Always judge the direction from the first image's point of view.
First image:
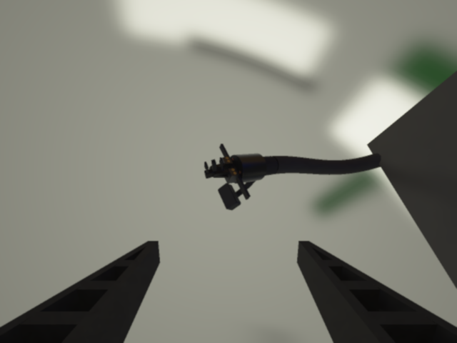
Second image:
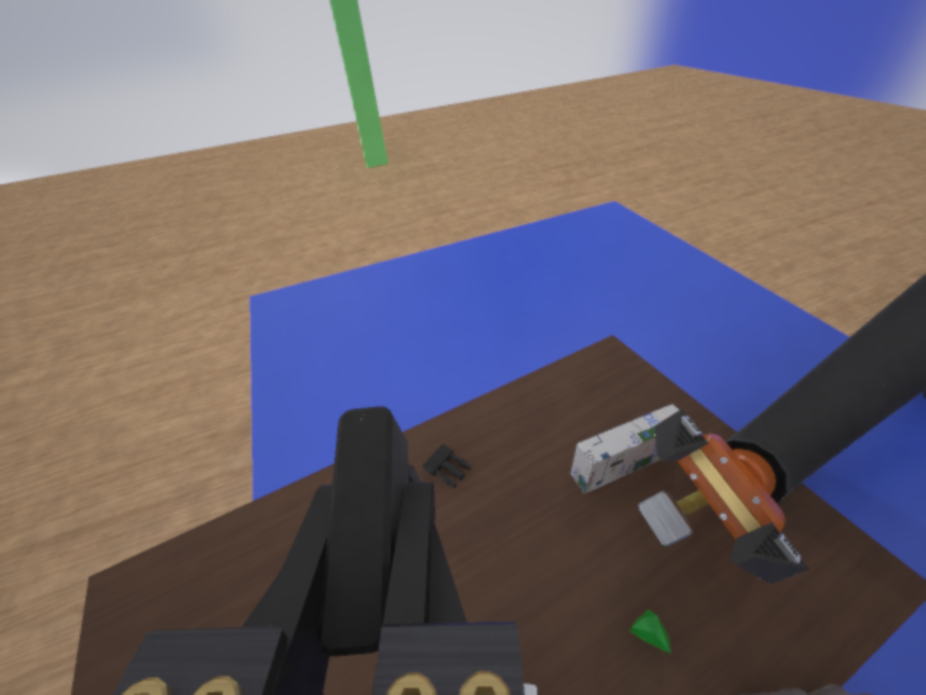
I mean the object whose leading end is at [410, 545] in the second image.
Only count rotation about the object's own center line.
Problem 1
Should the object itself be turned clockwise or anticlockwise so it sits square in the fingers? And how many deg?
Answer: anticlockwise, 3°
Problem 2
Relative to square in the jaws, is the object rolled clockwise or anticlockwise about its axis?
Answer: clockwise
